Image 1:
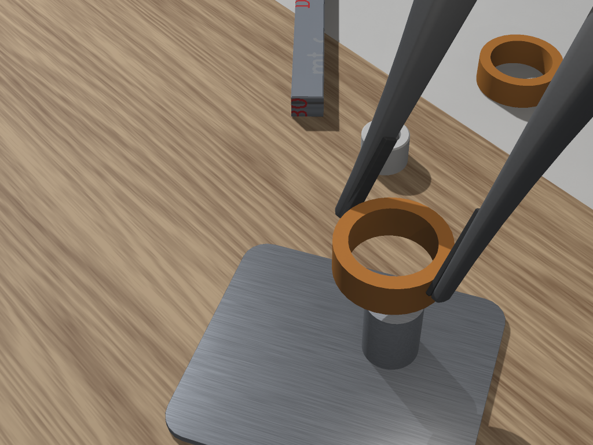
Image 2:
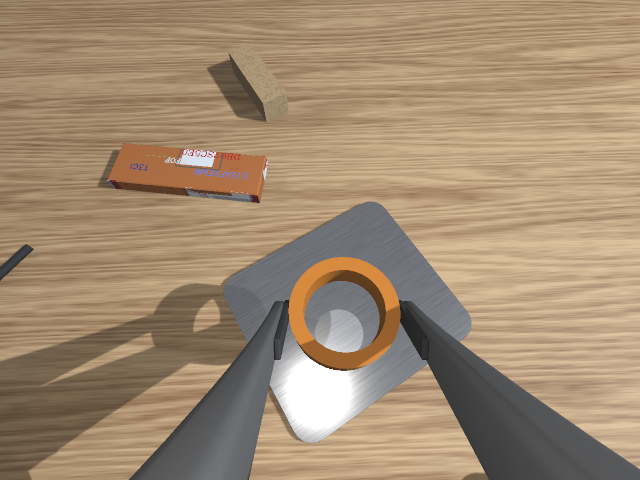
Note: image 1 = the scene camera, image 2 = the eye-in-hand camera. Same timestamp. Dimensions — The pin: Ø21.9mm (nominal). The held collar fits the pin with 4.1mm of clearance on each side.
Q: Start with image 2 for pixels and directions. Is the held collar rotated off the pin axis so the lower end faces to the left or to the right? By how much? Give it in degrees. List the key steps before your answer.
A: Lower end at [342, 316]
10 mm back along its center line: [343, 311]
If it were straight, that would be at [343, 311]
The difference has a component of 0.0 px to the right
At about 2.67 px/mm, that's 0.0 / 2.67 = 0.0 mm
Its rear end leans asin(0.0 / 10) = 0° that way
Answer: 0°
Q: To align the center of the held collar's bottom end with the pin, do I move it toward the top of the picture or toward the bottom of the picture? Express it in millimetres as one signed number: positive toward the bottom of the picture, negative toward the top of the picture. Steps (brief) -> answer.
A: Lower end at [342, 316], pin at [339, 333]
Gap along the axis ≈ 20.4 mm
Pushed straight on, it lands at [339, 325]
Its miss has a component of 7.8 px toward the top of the picture
Scale that way ≈ 2.25 px/mm
Offset = 7.8 / 2.25 = 3.5 mm
Answer: 3.5
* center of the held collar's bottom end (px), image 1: [390, 268]
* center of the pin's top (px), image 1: [394, 299]
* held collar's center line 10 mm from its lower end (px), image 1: [392, 249]
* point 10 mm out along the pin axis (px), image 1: [396, 282]
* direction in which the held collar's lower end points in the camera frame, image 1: [0.01, 0.68, 0.74]
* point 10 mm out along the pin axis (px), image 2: [340, 329]
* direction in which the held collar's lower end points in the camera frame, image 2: [0.00, 0.41, 0.91]
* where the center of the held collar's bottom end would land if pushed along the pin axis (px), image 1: [387, 304]
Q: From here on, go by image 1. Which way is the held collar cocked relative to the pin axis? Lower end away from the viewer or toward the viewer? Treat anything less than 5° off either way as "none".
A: none
